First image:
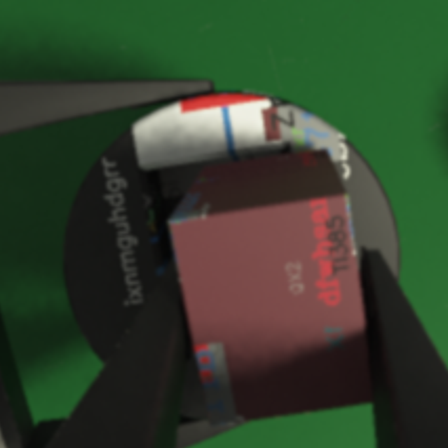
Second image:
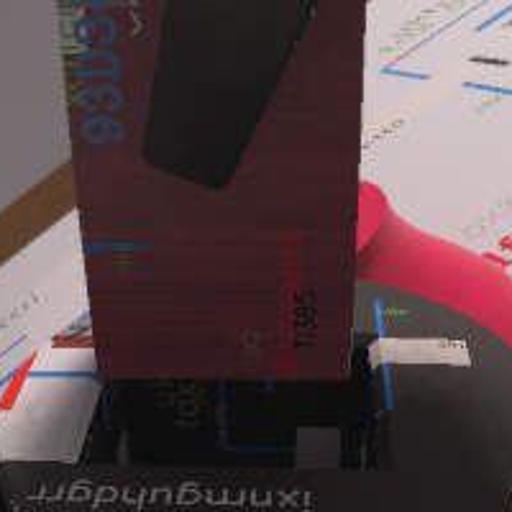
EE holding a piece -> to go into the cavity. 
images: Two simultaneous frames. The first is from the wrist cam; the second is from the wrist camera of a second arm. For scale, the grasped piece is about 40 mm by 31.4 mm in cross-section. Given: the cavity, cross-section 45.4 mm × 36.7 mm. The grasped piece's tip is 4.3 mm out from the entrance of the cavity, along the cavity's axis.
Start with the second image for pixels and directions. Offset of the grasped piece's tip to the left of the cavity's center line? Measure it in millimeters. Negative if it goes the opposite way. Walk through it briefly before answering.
Tip at (229, 328), cavity at (234, 391)
Gap along the axis ≈ 4.3 mm
Pushed straight in, it lands at (229, 349)
Its miss has a component of 3.4 px to the left
Scale that way ≈ 5.97 px/mm
Offset = 3.4 / 5.97 = 0.6 mm
Answer: 0.6

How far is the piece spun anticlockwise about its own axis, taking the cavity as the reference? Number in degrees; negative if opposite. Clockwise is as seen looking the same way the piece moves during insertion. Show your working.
Across its tip, its midline runs from (113, 327) to (346, 329)
Matched to the cavity, that would run from (113, 327) to (346, 330)
So it's rolled about 1° anticlockwise
Answer: 1

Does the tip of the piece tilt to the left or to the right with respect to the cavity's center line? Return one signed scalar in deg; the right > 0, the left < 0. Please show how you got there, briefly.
Tip at (229, 328)
20 mm back along its center line: (225, 222)
If it were straight, that would be at (225, 220)
The difference has a component of 0.4 px to the left
At about 6.23 px/mm, that's 0.4 / 6.23 = 0.1 mm
Its back end leans asin(0.1 / 20) = 0° that way
Answer: 0

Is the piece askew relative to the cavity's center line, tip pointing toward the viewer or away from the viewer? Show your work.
If it were straight, the piece would be seen about 61° from end-on
It's seen about 58° from end-on
Its back end leans 61 - 58 = 3° toward the viewer, so its tip points away from the viewer
Answer: Away

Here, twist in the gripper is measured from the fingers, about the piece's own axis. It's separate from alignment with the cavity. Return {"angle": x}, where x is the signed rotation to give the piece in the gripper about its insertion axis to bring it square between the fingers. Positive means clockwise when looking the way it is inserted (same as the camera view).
{"angle": 10}

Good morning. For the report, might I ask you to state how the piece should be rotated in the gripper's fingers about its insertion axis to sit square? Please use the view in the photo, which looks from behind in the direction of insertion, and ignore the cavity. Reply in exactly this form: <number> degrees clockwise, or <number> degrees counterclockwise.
10 degrees clockwise

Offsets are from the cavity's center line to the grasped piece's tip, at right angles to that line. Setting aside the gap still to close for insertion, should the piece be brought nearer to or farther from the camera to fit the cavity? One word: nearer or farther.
nearer

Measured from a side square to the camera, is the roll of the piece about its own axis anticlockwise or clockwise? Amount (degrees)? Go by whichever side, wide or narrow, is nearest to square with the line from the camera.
5° clockwise
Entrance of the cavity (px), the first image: (228, 243)
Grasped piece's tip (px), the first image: (278, 233)
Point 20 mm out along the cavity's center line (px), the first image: (226, 262)
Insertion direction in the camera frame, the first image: [-0.07, -0.25, 0.97]
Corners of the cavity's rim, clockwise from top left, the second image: (115, 335), (369, 338), (381, 462), (74, 456)
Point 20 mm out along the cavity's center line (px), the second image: (231, 280)
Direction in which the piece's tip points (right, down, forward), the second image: [0.00, 0.78, 0.62]
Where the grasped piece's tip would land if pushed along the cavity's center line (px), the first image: (277, 229)
